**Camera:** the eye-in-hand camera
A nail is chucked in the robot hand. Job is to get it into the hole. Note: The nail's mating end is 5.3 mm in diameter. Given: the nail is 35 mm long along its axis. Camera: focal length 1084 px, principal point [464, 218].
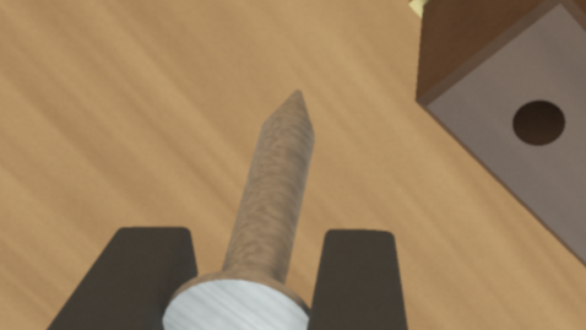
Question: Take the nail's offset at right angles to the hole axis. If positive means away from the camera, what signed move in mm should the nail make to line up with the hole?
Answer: +2 mm
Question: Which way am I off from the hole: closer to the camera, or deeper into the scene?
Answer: Closer to the camera.
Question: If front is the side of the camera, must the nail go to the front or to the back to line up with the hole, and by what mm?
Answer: To the back, 2 mm.
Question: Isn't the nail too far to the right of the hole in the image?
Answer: No
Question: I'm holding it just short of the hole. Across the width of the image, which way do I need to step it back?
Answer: To the right.
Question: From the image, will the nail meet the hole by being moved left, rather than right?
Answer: No
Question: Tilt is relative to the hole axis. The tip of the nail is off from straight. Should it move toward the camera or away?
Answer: away
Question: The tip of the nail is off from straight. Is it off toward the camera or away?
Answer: toward
